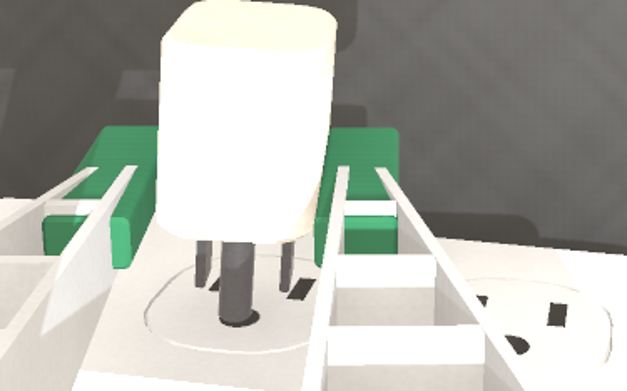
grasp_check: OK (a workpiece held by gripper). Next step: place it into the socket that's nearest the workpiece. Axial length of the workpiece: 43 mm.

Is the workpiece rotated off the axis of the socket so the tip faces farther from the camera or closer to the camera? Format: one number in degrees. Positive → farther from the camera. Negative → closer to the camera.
0.7

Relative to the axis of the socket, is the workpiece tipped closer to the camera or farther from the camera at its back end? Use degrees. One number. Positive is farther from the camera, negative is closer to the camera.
-0.7

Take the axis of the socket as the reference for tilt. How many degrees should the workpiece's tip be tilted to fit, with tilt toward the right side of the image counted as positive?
2.9°

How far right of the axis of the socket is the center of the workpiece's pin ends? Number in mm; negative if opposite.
-1.8

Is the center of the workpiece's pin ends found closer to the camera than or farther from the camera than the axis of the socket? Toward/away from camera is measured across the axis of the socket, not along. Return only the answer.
Closer

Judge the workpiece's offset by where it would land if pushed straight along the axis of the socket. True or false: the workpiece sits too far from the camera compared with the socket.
False

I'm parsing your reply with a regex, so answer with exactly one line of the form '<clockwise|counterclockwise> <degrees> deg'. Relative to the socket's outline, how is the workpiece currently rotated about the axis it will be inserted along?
counterclockwise 11.6 deg

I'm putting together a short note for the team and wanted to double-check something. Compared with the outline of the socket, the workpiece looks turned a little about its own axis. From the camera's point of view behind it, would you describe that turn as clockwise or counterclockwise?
Counterclockwise

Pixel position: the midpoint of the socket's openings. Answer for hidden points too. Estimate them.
[252, 299]

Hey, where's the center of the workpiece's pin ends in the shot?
[240, 297]

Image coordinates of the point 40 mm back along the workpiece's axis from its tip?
[253, 41]

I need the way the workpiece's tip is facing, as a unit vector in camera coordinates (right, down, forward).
[-0.10, 0.97, 0.22]

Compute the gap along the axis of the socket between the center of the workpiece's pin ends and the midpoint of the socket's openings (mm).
2.7 mm

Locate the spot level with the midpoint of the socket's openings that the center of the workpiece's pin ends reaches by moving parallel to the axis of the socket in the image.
[240, 313]

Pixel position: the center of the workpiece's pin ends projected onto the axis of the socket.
[252, 283]

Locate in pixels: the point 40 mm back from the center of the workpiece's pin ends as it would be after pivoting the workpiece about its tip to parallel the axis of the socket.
[239, 40]
